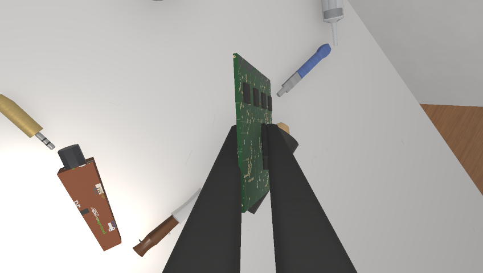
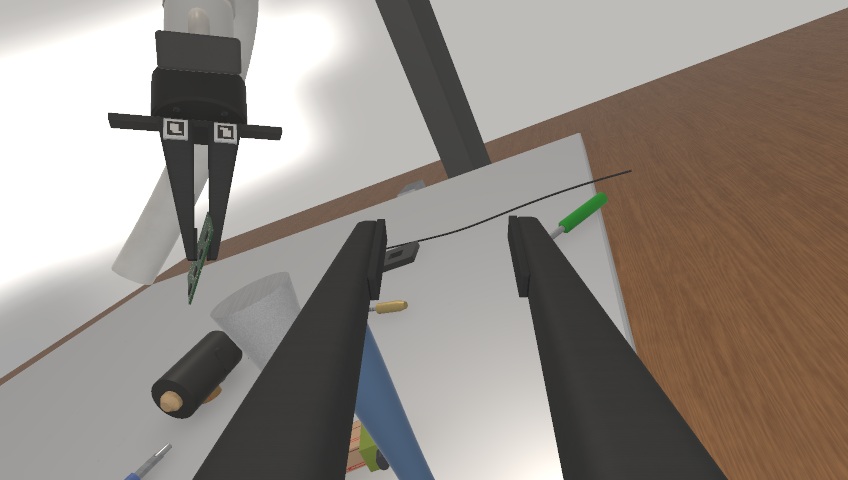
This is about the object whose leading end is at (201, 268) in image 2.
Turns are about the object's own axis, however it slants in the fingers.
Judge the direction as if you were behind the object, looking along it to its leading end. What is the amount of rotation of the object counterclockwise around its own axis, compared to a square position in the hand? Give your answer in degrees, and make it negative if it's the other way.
15
